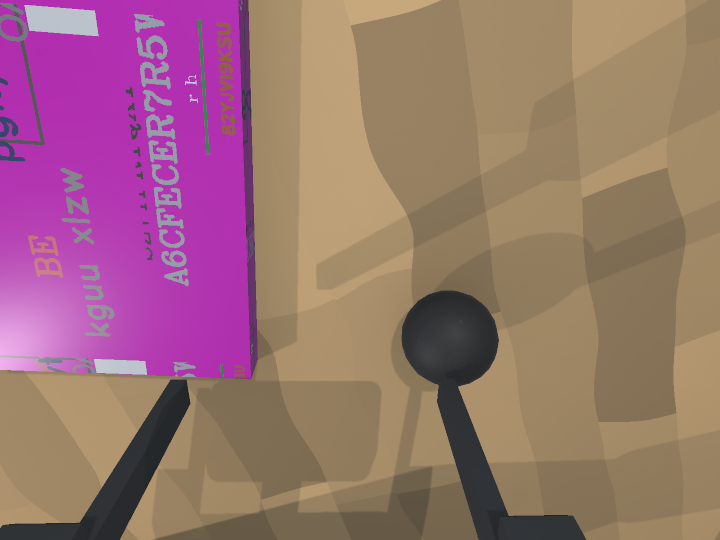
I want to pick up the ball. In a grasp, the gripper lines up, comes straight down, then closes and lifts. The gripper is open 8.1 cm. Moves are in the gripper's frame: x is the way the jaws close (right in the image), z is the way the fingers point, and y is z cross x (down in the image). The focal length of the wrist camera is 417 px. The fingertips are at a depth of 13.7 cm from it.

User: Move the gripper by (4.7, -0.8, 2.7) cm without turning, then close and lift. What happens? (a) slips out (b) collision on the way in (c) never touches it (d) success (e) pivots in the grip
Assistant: d
